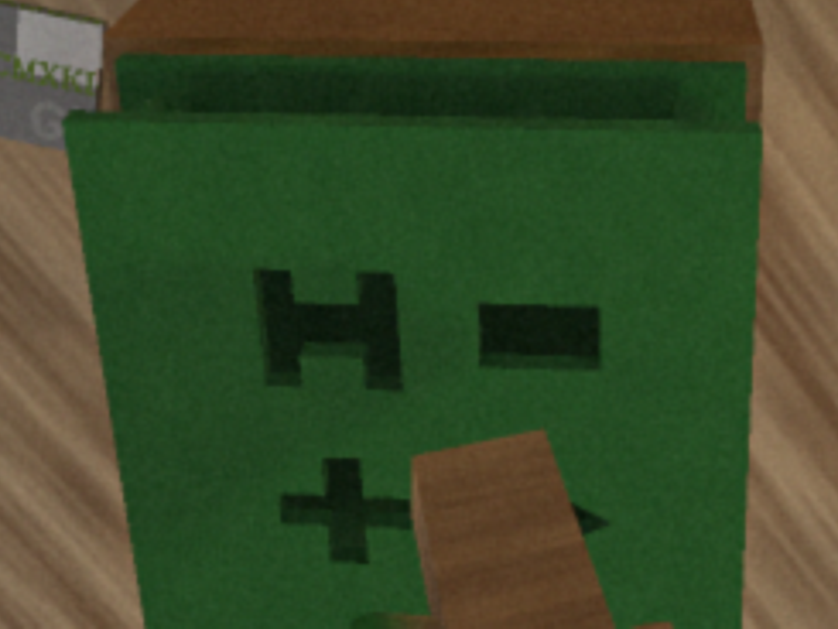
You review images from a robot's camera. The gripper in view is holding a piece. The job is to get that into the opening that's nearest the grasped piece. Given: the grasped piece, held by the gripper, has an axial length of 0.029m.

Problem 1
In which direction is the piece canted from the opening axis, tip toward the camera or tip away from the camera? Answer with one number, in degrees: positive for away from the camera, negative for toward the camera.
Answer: 4

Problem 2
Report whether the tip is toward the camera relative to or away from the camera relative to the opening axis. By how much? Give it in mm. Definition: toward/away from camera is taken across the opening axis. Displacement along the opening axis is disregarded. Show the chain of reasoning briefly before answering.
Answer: Tip at (479, 475), opening at (538, 337)
Gap along the axis ≈ 20.9 mm
Pushed straight in, it lands at (503, 292)
Its miss has a component of 40.5 px toward the camera
Scale that way ≈ 8.35 px/mm
Offset = 40.5 / 8.35 = 4.9 mm
=> toward, 4.9 mm

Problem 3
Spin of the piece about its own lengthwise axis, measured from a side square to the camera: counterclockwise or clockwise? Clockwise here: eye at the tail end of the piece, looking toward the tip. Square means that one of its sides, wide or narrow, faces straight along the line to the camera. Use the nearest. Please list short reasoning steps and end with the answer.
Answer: Across its tip, its midline runs from (412, 489) to (543, 461)
Square to the camera, that would run from (414, 500) to (542, 450)
So it's rolled about 12° clockwise
=> clockwise

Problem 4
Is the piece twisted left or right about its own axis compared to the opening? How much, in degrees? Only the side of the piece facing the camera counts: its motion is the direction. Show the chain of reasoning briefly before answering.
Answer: Across its tip, its midline runs from (412, 489) to (543, 461)
Matched to the opening, that would run from (412, 491) to (543, 459)
So it's rolled about 2° right
=> right, 2°

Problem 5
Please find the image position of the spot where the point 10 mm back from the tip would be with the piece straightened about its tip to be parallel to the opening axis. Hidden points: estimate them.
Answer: (463, 596)

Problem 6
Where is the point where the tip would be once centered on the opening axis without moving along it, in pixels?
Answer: (522, 528)
